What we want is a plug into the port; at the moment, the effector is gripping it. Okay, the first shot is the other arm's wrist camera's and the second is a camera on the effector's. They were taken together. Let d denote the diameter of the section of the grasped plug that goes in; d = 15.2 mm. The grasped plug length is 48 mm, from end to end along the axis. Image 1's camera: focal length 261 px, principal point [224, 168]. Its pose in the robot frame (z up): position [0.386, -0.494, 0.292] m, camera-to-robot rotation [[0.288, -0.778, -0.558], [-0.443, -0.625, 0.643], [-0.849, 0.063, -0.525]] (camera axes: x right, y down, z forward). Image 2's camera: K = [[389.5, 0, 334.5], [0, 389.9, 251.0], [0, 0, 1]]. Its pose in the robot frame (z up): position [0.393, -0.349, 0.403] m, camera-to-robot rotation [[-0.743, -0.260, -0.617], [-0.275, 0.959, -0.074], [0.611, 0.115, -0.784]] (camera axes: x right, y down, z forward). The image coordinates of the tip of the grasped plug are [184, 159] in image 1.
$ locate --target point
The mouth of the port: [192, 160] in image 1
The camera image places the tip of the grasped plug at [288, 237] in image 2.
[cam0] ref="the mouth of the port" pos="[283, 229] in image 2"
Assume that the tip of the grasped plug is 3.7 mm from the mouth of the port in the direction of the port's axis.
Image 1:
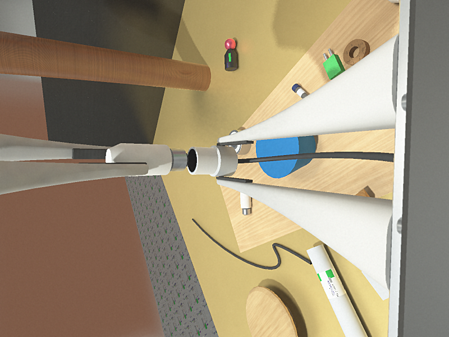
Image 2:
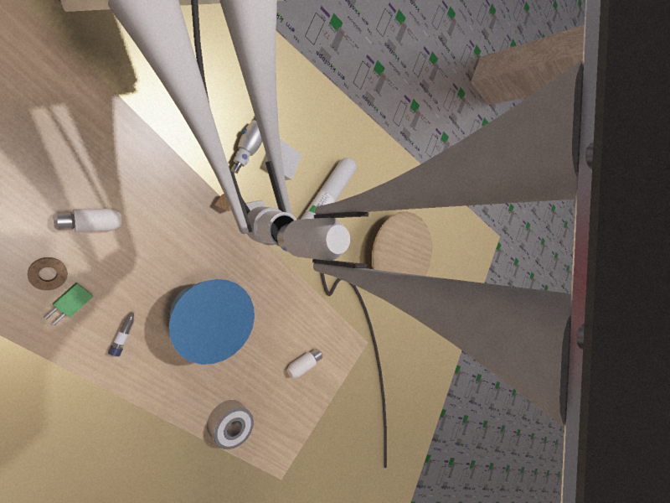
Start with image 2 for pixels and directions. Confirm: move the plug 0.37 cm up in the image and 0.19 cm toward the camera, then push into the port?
No. Swing the plug's tail end 6.1 degrees down in the image and 2.4 degrees away from the camera, pivoting on its tip. Then make that move, and push it straight in.
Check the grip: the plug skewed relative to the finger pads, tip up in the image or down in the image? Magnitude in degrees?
0.0 degrees
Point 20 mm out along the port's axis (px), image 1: [162, 159]
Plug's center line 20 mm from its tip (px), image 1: [156, 159]
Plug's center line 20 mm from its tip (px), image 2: [306, 238]
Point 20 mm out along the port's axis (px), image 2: [302, 234]
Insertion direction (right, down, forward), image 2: [-0.56, -0.15, 0.81]
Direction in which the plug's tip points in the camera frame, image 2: [-0.55, -0.04, 0.83]
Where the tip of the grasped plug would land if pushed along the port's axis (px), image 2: [285, 237]
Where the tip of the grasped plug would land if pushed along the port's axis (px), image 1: [189, 159]
